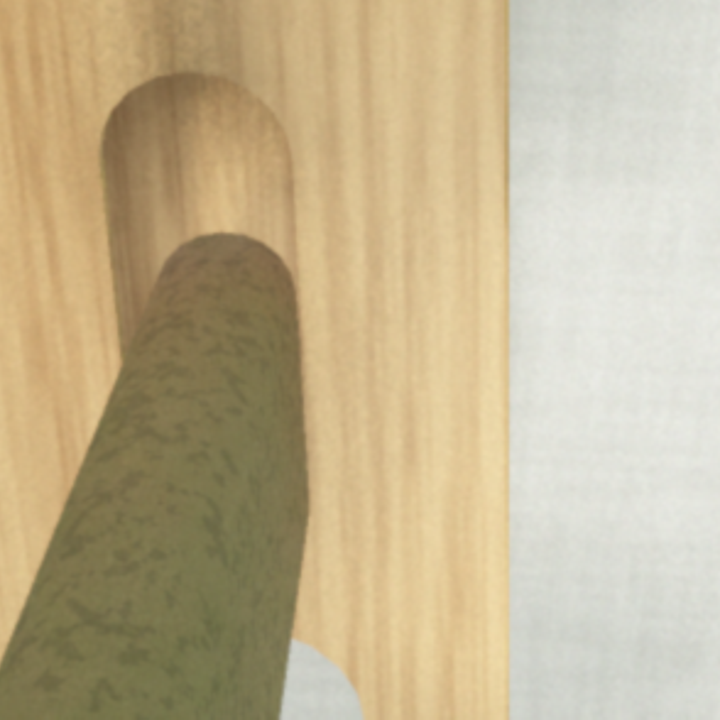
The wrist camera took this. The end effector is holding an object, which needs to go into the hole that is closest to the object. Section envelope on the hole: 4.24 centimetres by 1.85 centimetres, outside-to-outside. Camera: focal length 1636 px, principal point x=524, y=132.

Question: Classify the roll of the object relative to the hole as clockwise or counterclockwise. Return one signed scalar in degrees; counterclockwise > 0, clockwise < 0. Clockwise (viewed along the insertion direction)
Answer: 0.9

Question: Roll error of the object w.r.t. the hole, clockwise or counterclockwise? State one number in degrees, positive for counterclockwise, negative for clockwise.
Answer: 0.9

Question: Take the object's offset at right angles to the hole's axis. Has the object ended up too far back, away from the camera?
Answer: Yes

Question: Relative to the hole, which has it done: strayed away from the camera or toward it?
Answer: away

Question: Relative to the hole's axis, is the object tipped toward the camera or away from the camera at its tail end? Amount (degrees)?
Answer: Toward, 5.0°

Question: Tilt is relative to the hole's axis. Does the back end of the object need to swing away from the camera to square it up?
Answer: Yes

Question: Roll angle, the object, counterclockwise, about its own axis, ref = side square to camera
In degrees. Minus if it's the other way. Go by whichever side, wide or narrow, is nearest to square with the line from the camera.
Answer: 16.6

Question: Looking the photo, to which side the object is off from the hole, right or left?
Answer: Right

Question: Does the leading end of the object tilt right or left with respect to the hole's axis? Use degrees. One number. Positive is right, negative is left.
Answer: -0.4
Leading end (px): x=234, y=404
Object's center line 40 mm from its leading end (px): x=173, y=649
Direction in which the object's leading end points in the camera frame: [-0.05, -0.32, 0.95]
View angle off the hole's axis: 29.9°
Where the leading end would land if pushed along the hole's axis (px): x=237, y=395
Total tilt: 5.1°
